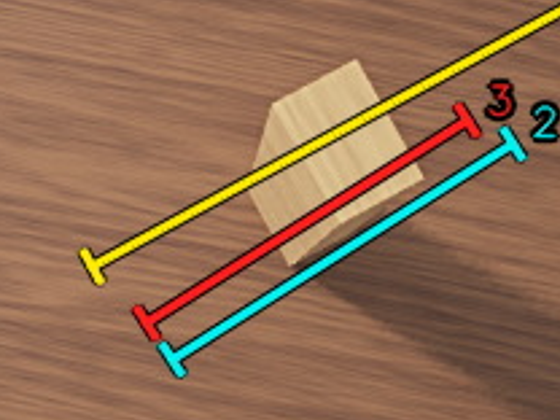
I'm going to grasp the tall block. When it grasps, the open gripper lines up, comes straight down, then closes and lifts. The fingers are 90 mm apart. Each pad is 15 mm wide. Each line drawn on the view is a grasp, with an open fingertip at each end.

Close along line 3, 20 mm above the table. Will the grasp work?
Yes
